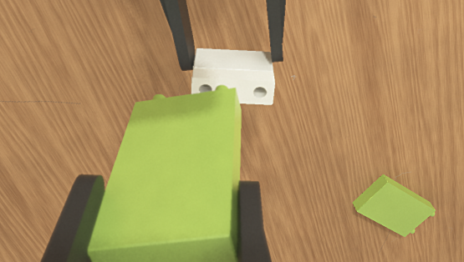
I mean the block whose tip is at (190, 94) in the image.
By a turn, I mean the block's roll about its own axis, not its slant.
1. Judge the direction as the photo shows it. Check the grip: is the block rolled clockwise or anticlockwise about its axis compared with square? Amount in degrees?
14 degrees anticlockwise
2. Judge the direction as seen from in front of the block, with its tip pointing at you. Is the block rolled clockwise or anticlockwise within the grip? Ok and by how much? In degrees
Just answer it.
14 degrees clockwise
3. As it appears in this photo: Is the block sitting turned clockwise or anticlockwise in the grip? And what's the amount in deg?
14 degrees anticlockwise
